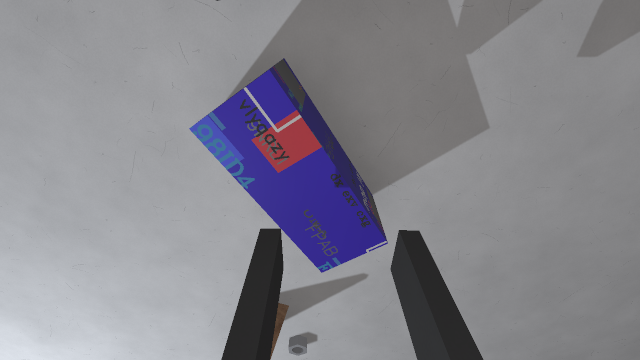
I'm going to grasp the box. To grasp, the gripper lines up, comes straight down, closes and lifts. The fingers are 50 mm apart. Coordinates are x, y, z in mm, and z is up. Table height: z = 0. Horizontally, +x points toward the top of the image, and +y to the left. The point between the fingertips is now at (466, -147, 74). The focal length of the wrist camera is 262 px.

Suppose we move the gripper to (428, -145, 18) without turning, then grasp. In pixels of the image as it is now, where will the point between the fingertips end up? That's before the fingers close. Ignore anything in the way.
(327, 229)

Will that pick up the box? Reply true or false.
false

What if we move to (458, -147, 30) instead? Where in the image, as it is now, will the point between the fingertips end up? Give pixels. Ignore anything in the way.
(333, 204)

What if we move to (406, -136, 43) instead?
(315, 279)
